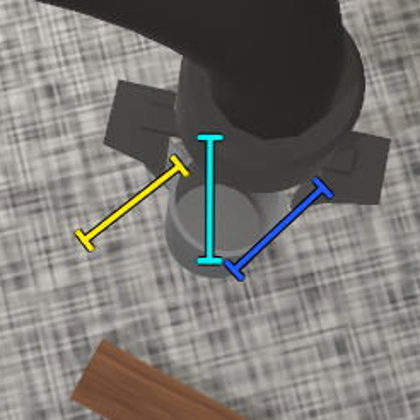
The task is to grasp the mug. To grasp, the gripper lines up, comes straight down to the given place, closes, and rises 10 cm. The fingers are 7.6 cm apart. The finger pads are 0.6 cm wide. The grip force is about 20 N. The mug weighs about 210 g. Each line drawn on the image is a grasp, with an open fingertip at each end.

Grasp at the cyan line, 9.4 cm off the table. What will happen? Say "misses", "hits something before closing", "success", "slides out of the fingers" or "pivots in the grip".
success
